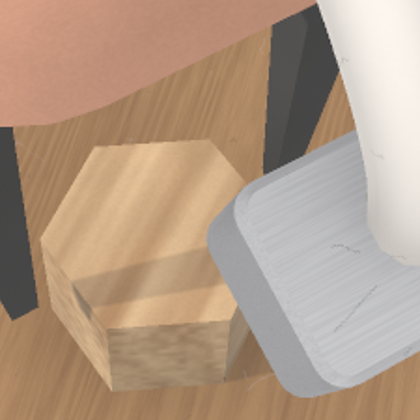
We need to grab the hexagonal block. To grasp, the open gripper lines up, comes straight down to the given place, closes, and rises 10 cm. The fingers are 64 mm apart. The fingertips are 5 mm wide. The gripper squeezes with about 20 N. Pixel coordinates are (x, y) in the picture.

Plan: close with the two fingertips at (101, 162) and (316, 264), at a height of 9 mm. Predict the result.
A finger catches its edge, and pushes it aside.
